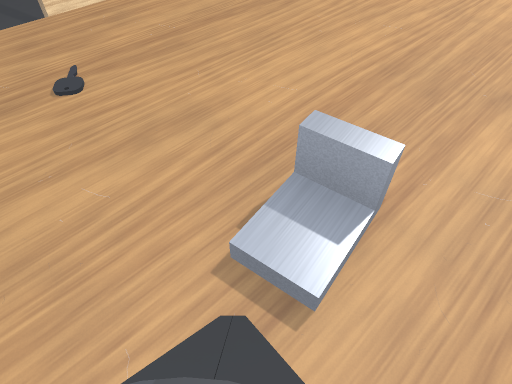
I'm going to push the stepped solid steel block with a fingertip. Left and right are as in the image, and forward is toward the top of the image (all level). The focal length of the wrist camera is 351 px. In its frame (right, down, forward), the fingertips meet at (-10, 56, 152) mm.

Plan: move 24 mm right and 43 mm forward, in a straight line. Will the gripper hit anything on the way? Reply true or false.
true

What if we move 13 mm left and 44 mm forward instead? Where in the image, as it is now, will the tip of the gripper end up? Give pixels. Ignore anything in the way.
(212, 237)
